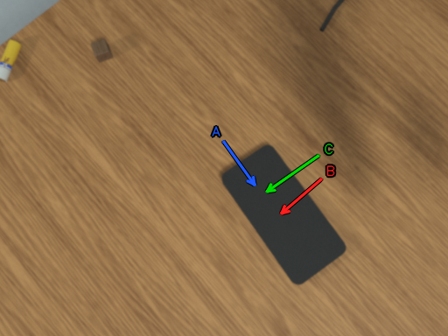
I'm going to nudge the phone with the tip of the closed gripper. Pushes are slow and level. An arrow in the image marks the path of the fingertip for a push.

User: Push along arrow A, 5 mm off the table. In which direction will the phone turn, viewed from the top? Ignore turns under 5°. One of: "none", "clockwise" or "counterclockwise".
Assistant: none
